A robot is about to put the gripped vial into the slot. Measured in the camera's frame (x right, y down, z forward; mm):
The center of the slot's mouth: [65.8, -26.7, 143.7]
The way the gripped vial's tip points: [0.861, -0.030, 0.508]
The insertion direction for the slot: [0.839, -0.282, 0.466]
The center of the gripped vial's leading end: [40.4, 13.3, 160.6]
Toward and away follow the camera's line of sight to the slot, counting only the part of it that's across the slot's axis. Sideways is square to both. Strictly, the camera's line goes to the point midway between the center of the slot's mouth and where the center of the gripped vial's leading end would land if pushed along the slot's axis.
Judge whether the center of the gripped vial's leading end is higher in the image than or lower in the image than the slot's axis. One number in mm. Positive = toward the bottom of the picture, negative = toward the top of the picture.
26.6
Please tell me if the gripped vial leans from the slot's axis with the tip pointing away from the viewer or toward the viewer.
away
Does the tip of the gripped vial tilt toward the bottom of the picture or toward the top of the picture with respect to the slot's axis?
down
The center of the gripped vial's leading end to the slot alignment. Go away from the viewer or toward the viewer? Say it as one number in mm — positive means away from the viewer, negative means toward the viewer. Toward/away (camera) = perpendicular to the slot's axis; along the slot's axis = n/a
-34.8
